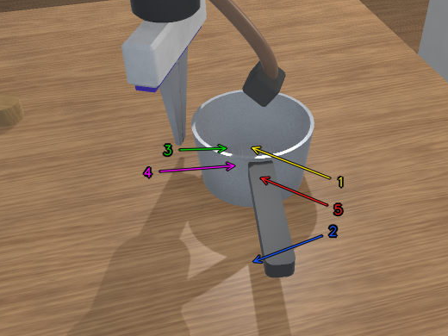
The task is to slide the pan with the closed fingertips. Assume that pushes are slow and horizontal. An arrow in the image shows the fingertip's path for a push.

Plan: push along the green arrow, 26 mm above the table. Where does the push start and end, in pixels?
From (179, 149) to (225, 148)

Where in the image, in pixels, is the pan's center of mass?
(253, 158)

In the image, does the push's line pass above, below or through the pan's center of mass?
Above it

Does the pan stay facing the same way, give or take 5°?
No
